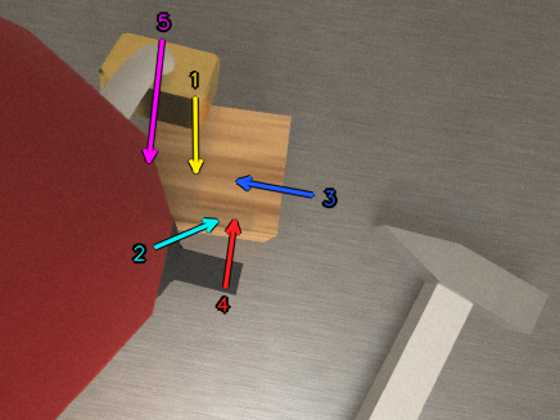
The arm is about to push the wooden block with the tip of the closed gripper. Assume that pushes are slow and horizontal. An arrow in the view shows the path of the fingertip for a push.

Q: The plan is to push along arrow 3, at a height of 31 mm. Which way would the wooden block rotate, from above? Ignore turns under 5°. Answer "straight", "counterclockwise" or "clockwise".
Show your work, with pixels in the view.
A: The push goes from (311, 195) to (238, 181).
In the view, it goes mostly left.
The center of mass is at (214, 177).
The push's line passes through the center of mass.
Pushing left, through the center of mass, slides it with almost no turn.
Answer: straight
